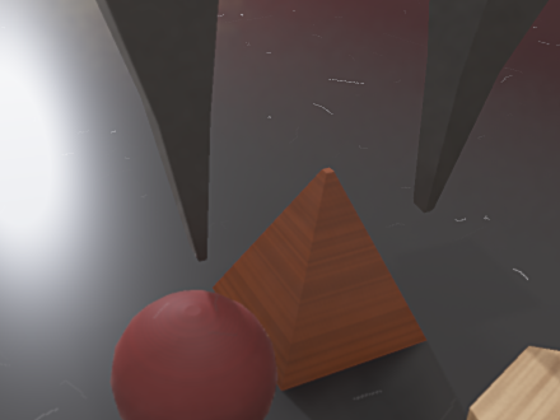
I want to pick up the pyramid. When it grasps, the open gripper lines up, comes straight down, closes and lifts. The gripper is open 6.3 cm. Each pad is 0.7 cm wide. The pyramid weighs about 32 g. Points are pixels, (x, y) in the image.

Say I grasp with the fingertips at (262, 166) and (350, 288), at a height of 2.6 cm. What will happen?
It's held firmly, and lifts cleanly.
